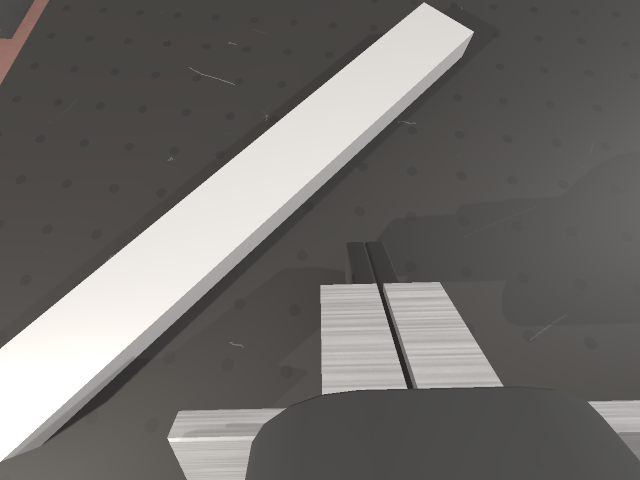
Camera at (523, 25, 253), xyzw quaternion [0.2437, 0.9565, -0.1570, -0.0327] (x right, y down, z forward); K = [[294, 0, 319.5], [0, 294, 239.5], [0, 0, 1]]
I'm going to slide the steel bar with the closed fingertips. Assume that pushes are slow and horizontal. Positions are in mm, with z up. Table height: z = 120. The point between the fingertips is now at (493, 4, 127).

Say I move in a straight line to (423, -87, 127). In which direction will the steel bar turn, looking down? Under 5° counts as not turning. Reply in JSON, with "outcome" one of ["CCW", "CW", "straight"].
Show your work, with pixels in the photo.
The push goes from (363, 259) to (386, 64).
In the photo, it goes mostly up.
The center of mass is at (268, 181).
The push's line passes right of the center of mass.
Pushing up, right of the center of mass, turns it counterclockwise.
Answer: {"outcome": "CCW"}

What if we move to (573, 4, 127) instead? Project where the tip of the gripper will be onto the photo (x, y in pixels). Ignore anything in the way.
(190, 353)

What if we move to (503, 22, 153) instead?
(374, 300)

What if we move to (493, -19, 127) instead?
(338, 218)
